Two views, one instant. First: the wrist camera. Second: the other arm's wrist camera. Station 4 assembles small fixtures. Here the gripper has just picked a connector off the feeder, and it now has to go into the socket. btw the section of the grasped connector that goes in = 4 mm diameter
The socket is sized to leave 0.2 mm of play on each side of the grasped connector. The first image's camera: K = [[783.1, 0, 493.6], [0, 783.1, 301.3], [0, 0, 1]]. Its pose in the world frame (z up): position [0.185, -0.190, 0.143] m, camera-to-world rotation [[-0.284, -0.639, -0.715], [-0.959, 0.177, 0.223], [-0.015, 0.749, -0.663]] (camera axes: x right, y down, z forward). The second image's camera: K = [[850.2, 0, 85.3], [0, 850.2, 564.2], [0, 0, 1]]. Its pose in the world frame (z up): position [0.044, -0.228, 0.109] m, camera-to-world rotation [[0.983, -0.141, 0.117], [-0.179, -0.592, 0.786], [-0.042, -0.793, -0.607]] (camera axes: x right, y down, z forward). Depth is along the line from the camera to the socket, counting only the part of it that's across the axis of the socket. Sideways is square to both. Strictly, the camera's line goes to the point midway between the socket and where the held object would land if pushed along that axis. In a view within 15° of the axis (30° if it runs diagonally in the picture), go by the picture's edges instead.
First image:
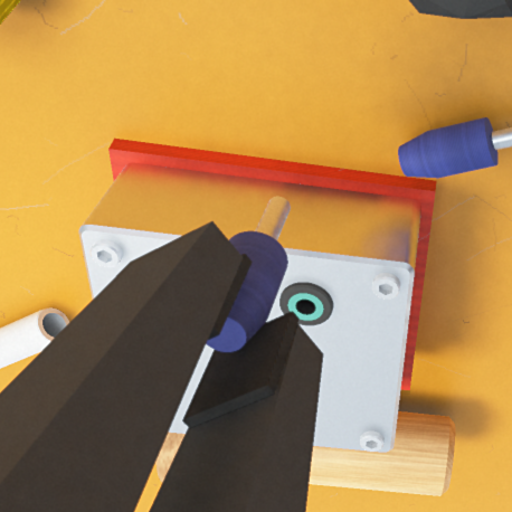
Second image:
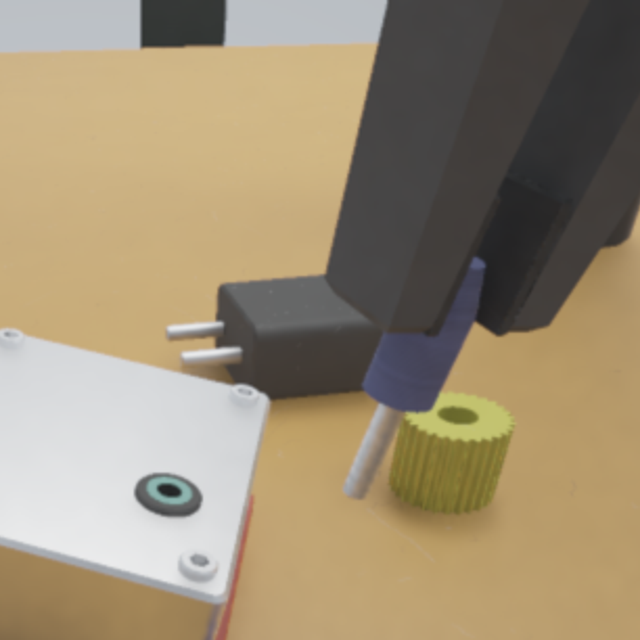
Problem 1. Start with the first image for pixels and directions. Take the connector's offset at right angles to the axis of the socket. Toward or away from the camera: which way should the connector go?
Away from the camera

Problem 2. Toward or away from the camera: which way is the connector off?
Toward the camera

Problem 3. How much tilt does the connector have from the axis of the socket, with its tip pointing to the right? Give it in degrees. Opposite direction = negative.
1.5

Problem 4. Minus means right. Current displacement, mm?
10.7 mm

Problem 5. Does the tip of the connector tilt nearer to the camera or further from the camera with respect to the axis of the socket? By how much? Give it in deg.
1.5° further

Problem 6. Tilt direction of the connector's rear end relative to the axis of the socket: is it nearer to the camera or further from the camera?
nearer
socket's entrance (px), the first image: (305, 306)
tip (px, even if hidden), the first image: (280, 204)
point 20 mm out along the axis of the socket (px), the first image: (287, 372)
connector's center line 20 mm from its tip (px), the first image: (253, 264)
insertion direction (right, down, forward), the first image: [-0.01, -0.62, 0.78]
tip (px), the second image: (353, 495)
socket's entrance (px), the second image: (169, 490)
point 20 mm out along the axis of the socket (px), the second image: (194, 381)
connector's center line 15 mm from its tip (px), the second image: (390, 412)
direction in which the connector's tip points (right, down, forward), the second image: [-0.16, 0.76, 0.63]
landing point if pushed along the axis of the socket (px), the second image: (342, 521)
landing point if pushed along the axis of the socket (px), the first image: (285, 189)

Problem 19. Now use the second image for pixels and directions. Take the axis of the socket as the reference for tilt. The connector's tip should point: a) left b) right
b
